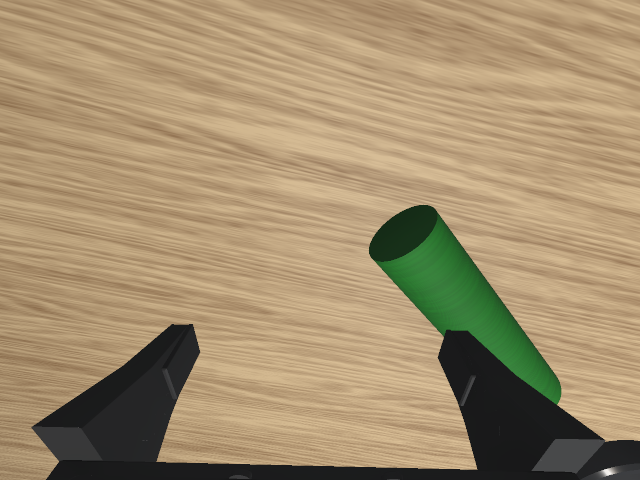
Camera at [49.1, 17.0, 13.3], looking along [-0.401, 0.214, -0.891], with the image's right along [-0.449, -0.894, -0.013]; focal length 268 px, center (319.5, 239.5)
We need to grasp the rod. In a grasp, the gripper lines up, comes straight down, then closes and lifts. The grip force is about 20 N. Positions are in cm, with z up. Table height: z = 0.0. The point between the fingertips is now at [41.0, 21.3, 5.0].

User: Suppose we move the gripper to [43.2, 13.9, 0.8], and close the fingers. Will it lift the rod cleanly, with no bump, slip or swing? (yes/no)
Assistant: no

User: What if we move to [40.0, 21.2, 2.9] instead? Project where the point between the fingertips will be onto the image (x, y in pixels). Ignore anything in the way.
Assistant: [329, 319]

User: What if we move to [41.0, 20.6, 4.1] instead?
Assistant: [333, 320]

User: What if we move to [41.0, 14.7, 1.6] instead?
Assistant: [439, 244]

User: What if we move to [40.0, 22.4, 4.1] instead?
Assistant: [307, 345]

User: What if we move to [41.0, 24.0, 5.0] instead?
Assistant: [265, 360]

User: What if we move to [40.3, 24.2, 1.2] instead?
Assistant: [280, 313]
